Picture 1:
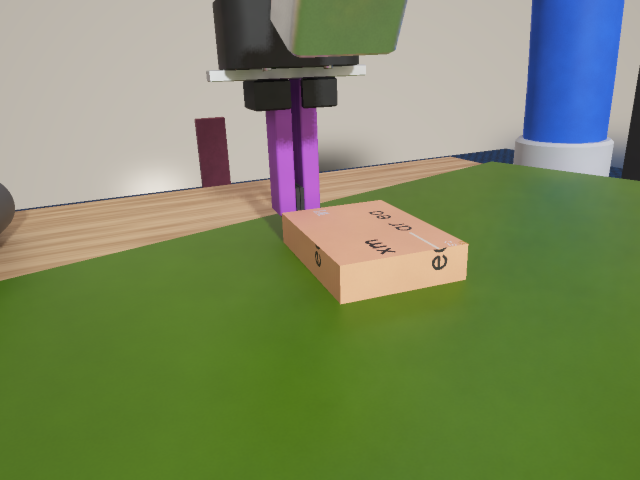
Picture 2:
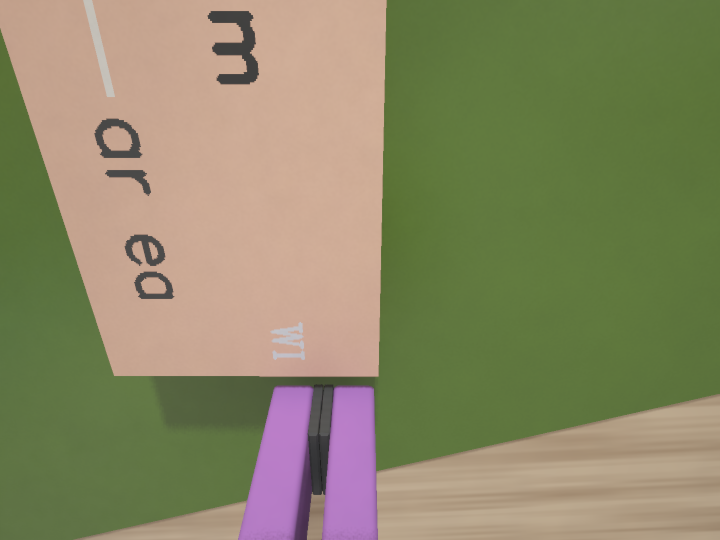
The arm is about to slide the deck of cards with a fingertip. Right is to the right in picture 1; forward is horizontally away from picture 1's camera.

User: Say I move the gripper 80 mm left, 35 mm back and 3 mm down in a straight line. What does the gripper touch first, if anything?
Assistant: Nothing
